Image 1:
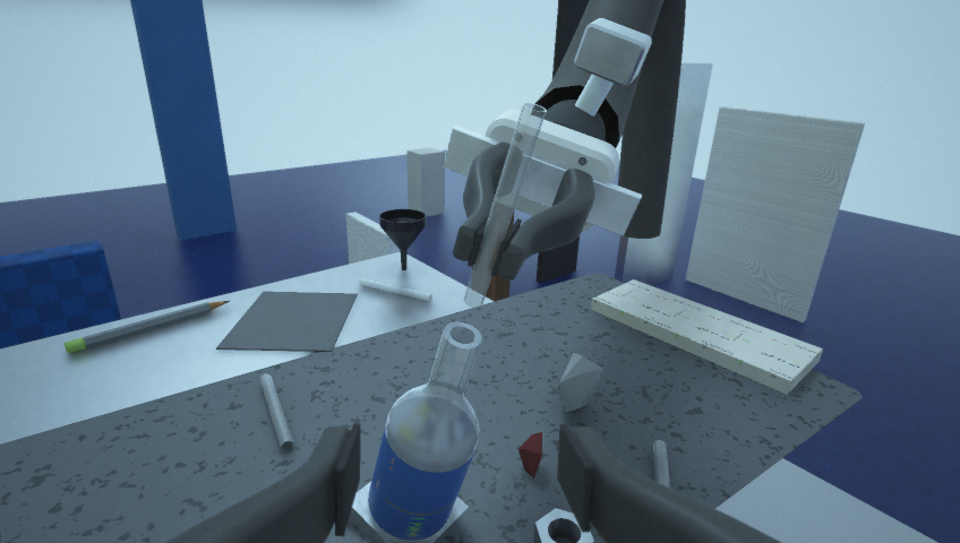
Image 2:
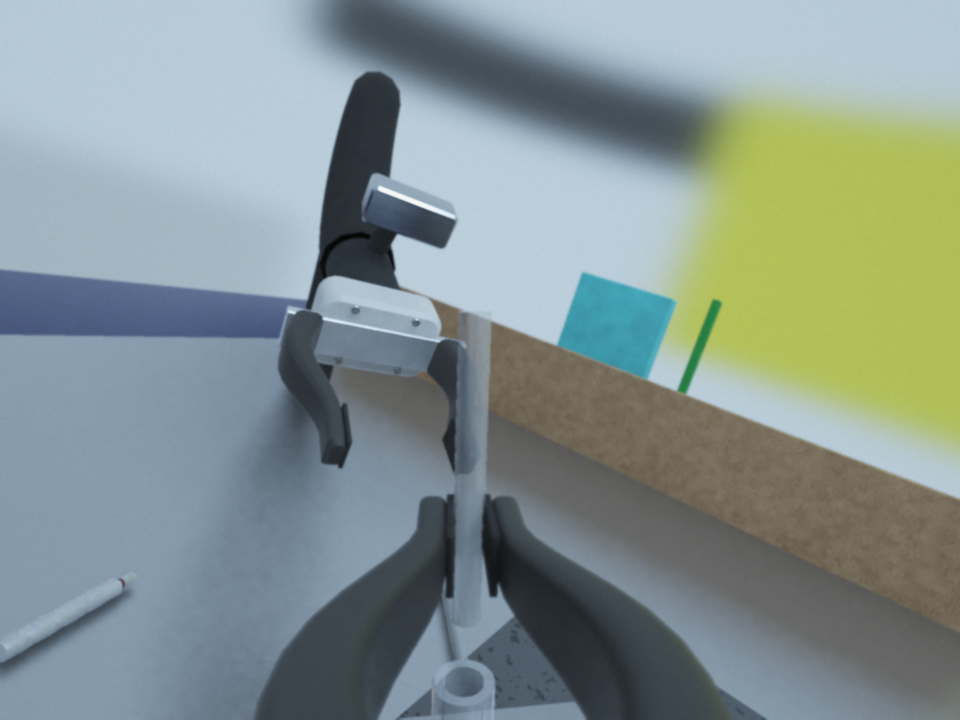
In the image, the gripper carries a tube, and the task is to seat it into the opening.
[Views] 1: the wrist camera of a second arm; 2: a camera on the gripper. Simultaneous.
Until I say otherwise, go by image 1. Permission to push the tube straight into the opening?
Yes. It's lined up and straight, so guide it straight in.
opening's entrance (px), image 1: (462, 334)
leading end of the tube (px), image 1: (473, 301)
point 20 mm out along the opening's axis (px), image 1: (474, 297)
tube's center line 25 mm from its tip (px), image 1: (489, 249)
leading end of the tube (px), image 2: (465, 618)
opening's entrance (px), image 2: (463, 681)
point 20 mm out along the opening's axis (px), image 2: (466, 610)
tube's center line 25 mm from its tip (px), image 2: (468, 526)
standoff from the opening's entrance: 17.8 mm
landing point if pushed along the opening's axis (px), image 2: (463, 681)
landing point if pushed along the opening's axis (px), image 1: (462, 334)
